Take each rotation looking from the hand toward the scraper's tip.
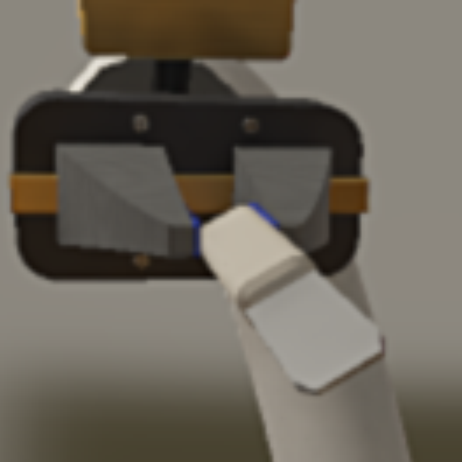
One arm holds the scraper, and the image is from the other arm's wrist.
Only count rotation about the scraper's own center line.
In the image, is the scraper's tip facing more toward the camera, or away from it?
toward
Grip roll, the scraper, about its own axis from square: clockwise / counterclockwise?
clockwise
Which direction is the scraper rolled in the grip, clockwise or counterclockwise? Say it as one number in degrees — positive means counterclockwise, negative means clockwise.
-30
